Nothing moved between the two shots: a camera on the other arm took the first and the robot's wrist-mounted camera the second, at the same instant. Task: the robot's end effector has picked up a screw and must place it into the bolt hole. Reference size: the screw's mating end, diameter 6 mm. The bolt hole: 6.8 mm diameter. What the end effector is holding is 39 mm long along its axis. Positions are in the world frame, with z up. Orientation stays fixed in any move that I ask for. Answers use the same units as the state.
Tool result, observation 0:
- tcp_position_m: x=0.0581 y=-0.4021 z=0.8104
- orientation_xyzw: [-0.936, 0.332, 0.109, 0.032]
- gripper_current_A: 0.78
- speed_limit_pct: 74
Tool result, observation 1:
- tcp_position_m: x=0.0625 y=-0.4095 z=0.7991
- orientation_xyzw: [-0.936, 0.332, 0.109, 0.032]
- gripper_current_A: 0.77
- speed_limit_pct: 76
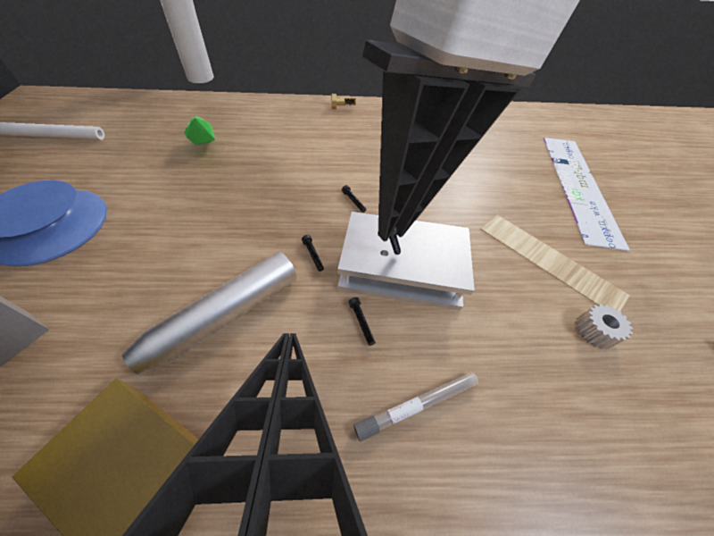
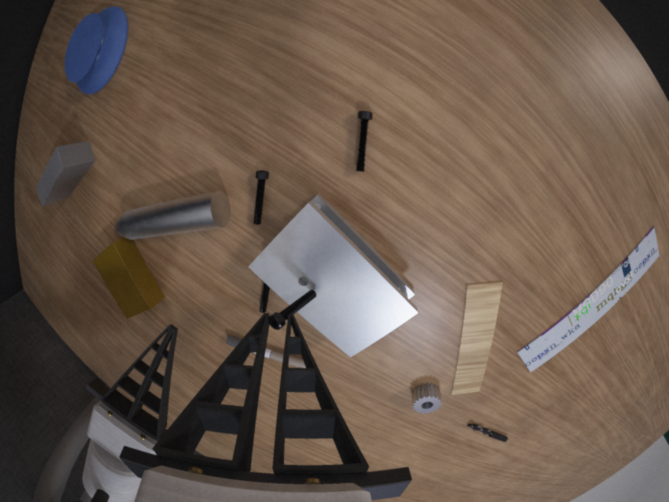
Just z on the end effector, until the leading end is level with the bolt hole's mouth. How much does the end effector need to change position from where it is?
x=0.0000 y=0.0000 z=-0.0035

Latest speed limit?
76%

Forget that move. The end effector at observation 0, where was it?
x=0.0581 y=-0.4021 z=0.8104
